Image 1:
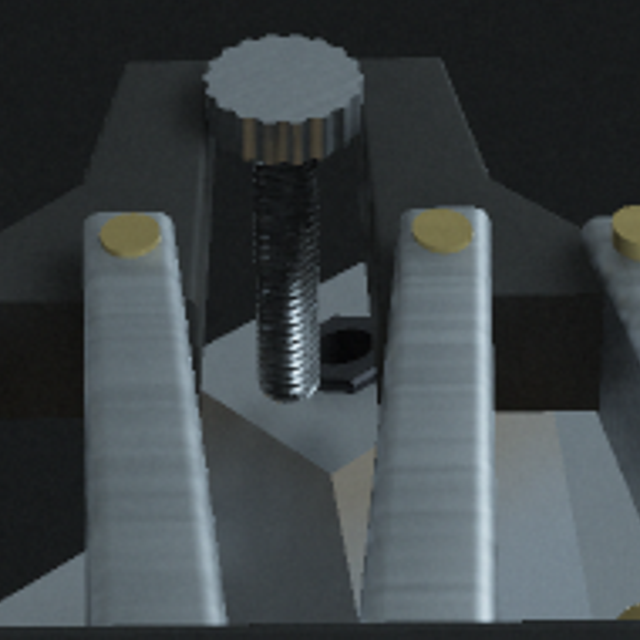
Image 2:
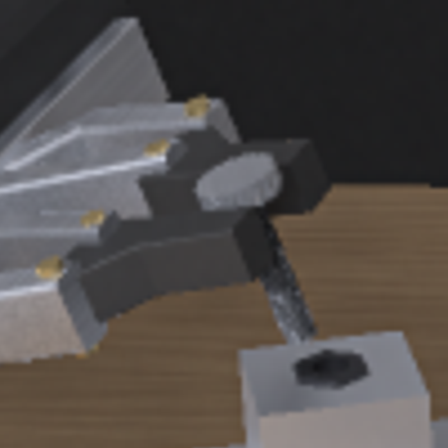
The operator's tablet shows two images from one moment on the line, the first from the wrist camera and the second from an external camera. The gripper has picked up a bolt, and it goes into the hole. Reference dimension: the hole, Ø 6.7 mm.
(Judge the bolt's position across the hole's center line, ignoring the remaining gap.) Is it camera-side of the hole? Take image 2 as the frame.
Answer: No.
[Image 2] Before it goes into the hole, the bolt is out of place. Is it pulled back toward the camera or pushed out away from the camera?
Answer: Pushed out
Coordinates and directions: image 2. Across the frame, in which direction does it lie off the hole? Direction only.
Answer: left
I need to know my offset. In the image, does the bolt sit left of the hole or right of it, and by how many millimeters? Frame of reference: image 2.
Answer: Left of it, 4.5 mm
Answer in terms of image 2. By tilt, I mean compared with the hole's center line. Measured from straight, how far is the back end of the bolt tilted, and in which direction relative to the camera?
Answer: 2°, toward the camera
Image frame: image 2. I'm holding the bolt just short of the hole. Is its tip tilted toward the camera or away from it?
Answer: Away from the camera.
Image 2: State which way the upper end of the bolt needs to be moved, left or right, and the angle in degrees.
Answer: Right, 16 degrees
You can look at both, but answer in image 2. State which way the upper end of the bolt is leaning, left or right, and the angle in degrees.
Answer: Left, 16 degrees
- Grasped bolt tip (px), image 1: (288, 381)
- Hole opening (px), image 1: (342, 346)
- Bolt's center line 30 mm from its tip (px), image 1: (283, 103)
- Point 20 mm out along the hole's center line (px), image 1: (306, 152)
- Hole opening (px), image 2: (330, 365)
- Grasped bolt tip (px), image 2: (302, 337)
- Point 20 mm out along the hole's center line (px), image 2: (323, 258)
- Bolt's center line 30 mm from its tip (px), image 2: (240, 188)
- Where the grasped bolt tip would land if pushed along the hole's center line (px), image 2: (302, 346)
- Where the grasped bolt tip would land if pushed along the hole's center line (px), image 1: (291, 399)
